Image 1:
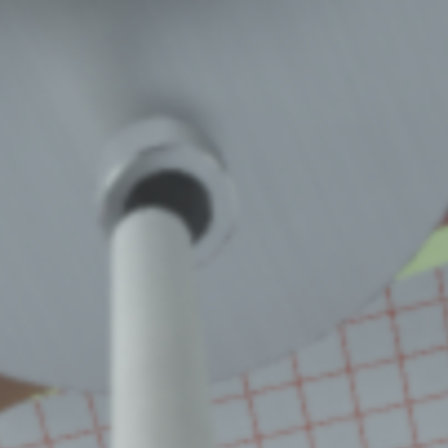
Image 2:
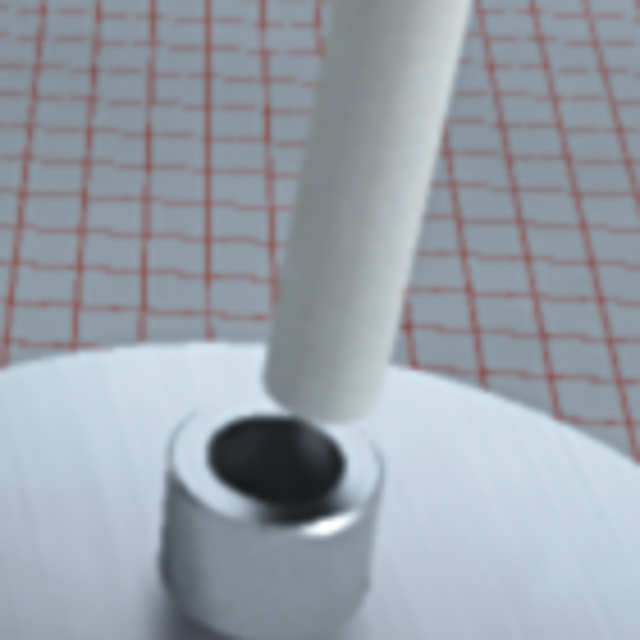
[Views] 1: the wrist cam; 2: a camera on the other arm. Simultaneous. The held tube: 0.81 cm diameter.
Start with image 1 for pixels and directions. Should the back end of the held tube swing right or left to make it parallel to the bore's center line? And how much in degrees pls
Right, 4°

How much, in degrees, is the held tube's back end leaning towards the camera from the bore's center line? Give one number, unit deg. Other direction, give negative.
1

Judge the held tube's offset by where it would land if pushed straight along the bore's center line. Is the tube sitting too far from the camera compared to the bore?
Yes

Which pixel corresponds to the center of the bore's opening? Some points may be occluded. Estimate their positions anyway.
(168, 211)

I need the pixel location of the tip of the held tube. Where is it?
(151, 245)

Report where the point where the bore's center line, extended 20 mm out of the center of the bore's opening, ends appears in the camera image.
(188, 283)

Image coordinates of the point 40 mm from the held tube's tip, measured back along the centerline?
(163, 421)

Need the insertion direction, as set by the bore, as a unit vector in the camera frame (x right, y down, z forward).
[-0.04, -0.38, 0.92]

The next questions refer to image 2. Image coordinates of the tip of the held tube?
(321, 385)

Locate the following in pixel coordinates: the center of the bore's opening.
(275, 458)

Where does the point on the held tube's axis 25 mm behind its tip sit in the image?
(386, 72)

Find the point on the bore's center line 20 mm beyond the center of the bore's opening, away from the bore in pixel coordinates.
(303, 216)

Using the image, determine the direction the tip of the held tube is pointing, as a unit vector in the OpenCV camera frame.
[-0.09, 0.83, 0.56]

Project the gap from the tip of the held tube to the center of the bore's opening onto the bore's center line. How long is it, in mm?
5.7 mm

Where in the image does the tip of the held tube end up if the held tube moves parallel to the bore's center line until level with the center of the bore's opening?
(312, 450)

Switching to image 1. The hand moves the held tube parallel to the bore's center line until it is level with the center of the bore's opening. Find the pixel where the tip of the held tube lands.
(147, 226)

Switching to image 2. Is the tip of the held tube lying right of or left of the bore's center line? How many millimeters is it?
Right, 2.4 mm

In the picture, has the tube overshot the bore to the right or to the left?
It has overshot to the right.
